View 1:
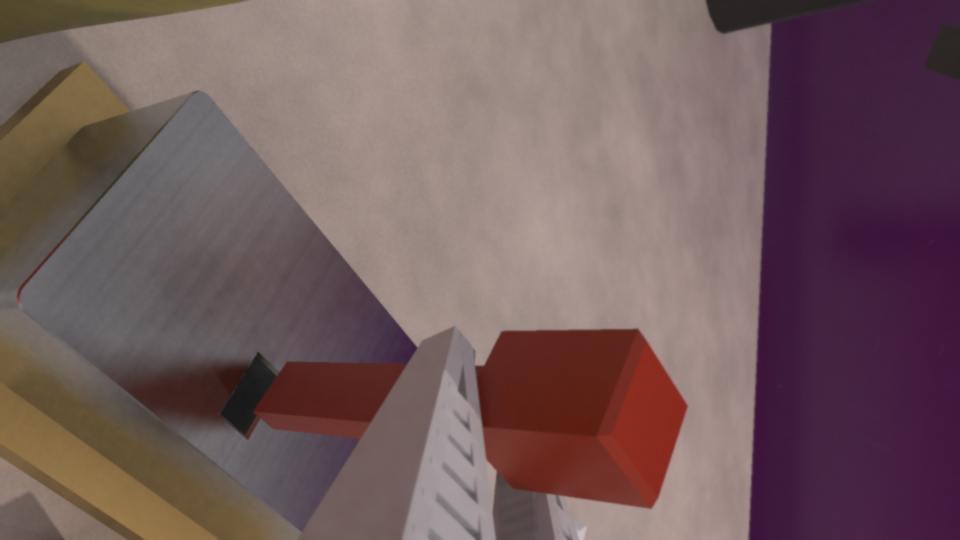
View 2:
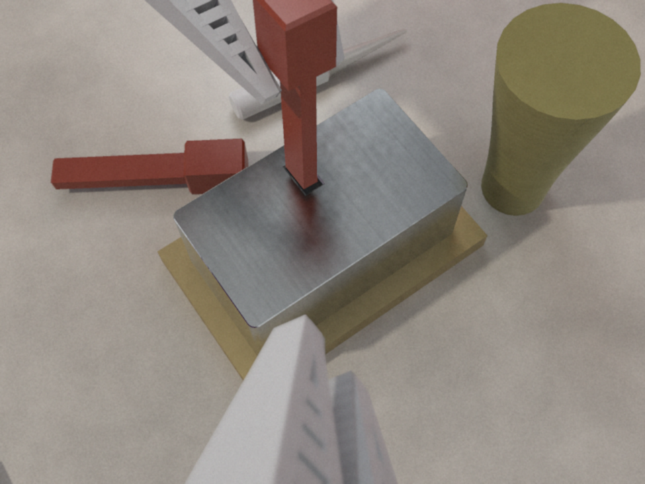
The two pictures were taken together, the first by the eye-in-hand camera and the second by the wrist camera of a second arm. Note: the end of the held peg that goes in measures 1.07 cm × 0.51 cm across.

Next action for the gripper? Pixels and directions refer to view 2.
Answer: Swing the held peg's back end 6 degrees to the near side, pivoting on its tip. Shift the held peg 1 mm right and 2 mm to the far side. Then slide it straight in.

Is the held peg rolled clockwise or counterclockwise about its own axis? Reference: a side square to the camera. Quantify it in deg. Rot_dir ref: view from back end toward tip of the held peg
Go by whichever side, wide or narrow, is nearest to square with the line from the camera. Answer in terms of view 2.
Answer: counterclockwise, 31 degrees
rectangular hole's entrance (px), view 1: (252, 395)
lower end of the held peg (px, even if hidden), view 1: (277, 394)
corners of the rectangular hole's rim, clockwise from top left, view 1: (258, 355), (281, 377), (247, 435), (222, 414)
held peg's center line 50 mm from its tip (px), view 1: (497, 409)
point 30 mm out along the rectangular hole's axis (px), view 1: (382, 397)
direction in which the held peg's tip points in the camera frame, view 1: [-0.76, 0.06, 0.64]
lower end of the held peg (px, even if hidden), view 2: (301, 175)
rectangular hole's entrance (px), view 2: (303, 175)
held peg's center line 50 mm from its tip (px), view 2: (297, 65)
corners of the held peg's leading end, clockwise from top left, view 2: (288, 168), (298, 163), (314, 182), (304, 187)
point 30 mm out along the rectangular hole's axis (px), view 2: (300, 124)
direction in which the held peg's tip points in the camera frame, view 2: [0.00, 0.51, 0.86]
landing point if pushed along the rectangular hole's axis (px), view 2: (301, 180)
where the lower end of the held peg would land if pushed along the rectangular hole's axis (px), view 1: (263, 394)

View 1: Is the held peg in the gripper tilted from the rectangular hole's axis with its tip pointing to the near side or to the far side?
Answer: far side

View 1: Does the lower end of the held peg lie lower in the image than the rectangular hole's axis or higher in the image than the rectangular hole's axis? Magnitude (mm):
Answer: 0 mm
